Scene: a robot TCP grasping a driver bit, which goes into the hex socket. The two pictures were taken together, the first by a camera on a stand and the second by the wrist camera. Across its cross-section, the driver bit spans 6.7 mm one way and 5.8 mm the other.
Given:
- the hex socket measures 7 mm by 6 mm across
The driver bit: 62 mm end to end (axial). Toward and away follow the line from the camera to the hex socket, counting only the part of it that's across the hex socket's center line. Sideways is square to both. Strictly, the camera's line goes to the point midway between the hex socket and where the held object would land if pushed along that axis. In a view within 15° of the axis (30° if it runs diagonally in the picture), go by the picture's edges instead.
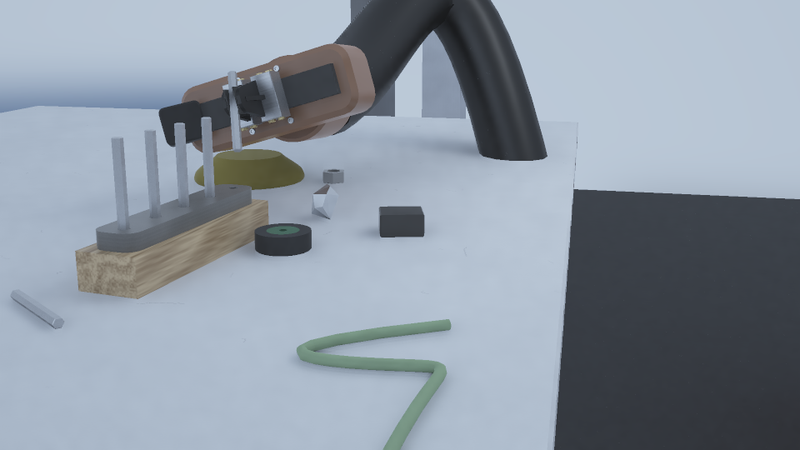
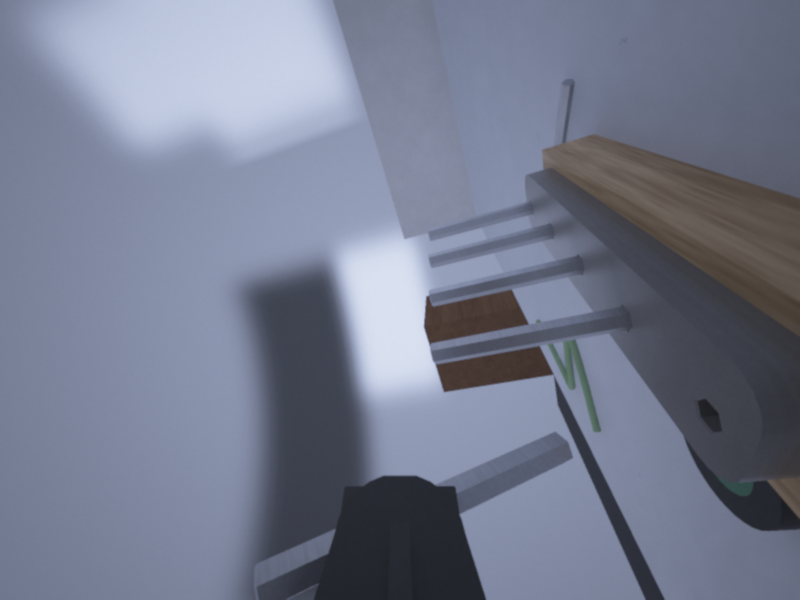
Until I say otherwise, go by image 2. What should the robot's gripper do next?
Swing the driver bit's back end 13° toward the top of the picture and 30° further from the camera, pivoting on its tip. Roll it 10° clockwise, as seen from its back end. Shift the driver bit 2.5 mm toward the top of the picture and 3.9 mm nearer to the camera. Then slide it straight in.
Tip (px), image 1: [237, 150]
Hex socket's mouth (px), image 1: [233, 187]
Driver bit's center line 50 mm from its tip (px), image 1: [233, 87]
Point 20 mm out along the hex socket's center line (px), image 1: [232, 160]
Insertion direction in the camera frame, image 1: [0.00, 0.97, 0.24]
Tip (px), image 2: [561, 446]
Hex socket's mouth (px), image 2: [707, 415]
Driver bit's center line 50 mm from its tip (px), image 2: [335, 551]
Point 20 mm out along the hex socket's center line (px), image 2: [595, 429]
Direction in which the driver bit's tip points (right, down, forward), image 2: [0.92, -0.20, 0.35]
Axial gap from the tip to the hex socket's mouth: 26.9 mm
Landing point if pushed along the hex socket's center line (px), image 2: [703, 430]
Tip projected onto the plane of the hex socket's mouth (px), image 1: [239, 188]
